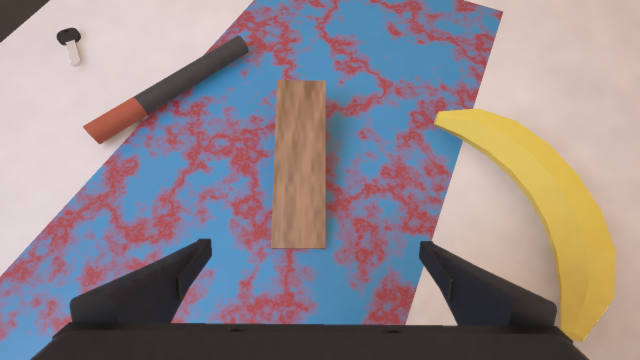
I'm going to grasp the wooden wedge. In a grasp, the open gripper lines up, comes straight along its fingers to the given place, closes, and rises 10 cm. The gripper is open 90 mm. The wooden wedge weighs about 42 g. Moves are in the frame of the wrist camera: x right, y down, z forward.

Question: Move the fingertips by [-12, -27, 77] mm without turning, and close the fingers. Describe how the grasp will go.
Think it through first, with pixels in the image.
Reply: Open fingertips: [233, 182] and [365, 184]
Their height above the table: 9 mm
Way in: clear.
The fingers overlap it by 6 mm from their tips.
Width at the pads: 34 mm
Once gripped, the pads press on it head-on.
Weight: about 42 g
Center of mass: [301, 144]
The pads can hold that.
Answer: It's held firmly, and lifts cleanly.

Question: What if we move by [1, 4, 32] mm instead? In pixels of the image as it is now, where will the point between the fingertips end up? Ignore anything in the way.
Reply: [318, 243]

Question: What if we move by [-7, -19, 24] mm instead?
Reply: [303, 201]

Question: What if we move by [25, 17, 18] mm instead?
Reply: [367, 275]

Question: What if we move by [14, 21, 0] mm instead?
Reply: [348, 297]
